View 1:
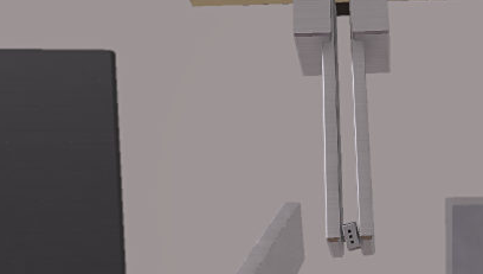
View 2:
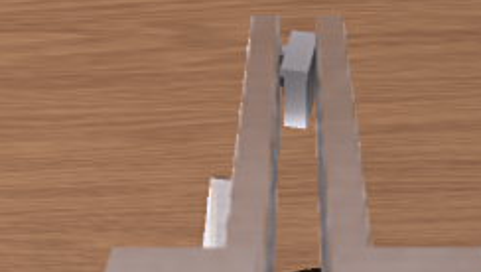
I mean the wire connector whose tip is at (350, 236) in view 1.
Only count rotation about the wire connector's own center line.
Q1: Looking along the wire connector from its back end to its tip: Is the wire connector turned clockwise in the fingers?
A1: yes
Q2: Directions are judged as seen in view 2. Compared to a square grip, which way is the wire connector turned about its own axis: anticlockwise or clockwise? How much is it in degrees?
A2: clockwise, 11°
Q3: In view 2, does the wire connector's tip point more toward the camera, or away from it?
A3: away
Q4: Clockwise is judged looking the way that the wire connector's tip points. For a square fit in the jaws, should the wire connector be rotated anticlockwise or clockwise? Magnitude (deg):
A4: anticlockwise, 11°
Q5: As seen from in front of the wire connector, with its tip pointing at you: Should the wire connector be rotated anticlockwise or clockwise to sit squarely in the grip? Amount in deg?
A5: clockwise, 11°
